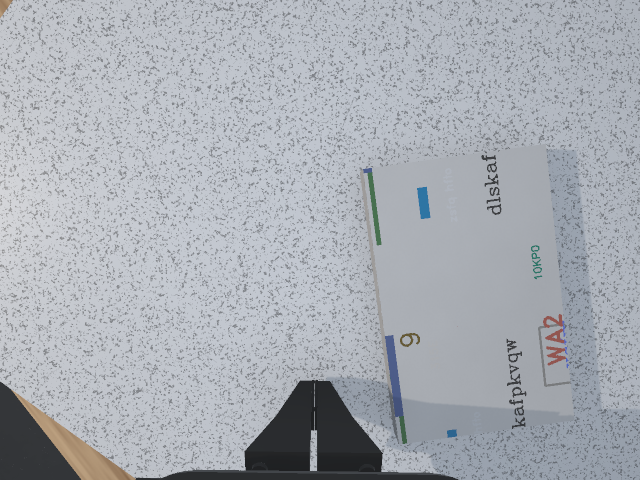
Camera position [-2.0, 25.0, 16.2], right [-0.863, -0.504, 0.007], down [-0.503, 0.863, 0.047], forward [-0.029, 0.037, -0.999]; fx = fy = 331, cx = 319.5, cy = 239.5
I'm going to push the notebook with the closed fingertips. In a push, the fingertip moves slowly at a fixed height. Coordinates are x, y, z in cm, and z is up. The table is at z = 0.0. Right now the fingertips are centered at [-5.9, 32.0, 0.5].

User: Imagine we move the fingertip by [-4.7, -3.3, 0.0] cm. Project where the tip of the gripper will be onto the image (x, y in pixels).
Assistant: [432, 381]

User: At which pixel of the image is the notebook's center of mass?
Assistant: [465, 294]

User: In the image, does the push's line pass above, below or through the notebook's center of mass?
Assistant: Below it

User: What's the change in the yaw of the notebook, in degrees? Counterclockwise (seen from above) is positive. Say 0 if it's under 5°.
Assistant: 17
